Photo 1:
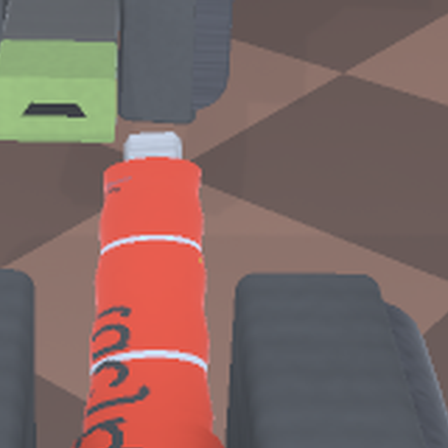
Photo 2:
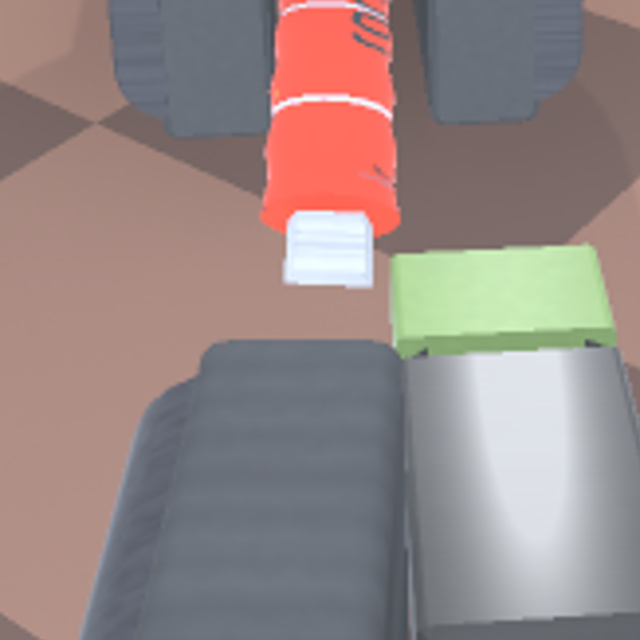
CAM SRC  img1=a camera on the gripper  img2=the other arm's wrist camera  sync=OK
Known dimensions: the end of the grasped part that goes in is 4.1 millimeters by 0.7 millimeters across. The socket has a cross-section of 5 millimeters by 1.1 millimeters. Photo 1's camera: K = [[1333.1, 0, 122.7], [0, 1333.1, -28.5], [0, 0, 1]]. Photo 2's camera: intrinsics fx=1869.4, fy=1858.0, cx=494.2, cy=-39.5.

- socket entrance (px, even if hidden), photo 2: (493, 299)
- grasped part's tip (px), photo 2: (329, 279)
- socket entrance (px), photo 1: (54, 109)
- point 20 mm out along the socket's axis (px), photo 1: (35, 267)
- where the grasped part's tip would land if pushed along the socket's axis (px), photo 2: (329, 316)
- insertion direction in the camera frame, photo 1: [0.01, -0.39, 0.92]
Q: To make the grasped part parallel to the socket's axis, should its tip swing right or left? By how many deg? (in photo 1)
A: 1.1 degrees left
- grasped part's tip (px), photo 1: (152, 136)
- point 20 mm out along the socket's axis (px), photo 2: (461, 91)
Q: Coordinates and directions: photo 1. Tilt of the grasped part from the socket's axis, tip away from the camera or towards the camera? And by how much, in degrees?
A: 0.7 degrees away
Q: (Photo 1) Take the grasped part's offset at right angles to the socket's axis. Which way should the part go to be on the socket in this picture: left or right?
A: left
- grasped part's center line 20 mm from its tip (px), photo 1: (150, 302)
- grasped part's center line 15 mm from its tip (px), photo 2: (332, 118)
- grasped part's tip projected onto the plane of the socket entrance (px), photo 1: (152, 117)
